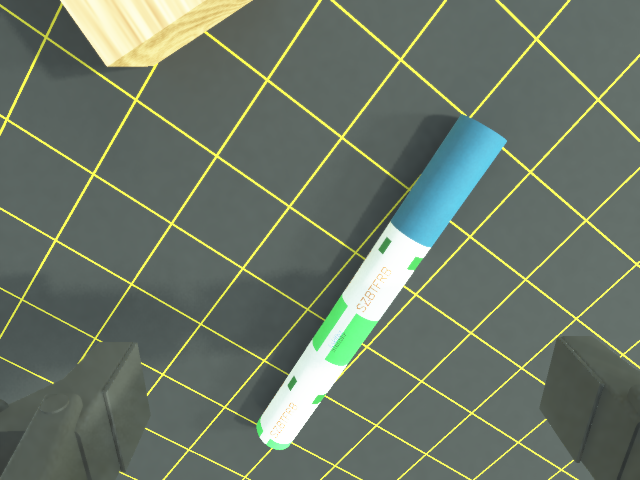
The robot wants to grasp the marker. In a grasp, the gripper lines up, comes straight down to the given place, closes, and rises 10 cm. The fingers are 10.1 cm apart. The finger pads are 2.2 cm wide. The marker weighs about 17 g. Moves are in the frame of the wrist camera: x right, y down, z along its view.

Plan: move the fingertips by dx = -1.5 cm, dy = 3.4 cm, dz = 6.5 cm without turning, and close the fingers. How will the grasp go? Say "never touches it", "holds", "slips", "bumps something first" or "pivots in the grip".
holds

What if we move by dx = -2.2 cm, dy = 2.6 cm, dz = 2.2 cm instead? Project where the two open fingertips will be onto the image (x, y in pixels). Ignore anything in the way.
(100, 442) and (436, 435)

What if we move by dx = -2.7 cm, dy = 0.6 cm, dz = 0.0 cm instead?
(36, 405) and (441, 398)

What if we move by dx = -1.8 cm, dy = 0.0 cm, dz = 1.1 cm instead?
(96, 366) and (463, 361)

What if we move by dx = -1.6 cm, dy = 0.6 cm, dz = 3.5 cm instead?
(137, 362) and (442, 357)

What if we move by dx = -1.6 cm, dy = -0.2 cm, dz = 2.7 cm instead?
(127, 345) and (451, 341)

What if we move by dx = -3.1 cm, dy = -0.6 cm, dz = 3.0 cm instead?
(86, 330) and (403, 326)

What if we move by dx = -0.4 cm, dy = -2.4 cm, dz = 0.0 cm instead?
(129, 284) and (532, 280)
